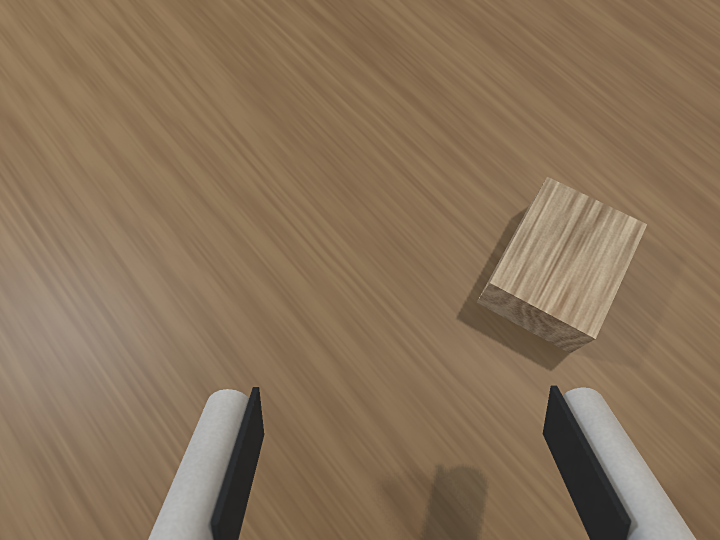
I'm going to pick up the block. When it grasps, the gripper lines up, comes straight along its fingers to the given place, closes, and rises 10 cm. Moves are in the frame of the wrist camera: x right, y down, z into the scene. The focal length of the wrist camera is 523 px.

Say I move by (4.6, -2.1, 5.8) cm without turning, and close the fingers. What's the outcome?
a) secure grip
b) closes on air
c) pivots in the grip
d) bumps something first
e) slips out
e

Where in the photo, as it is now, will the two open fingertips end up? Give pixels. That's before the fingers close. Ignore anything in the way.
(412, 314) and (613, 312)

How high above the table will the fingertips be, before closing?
0.8 cm
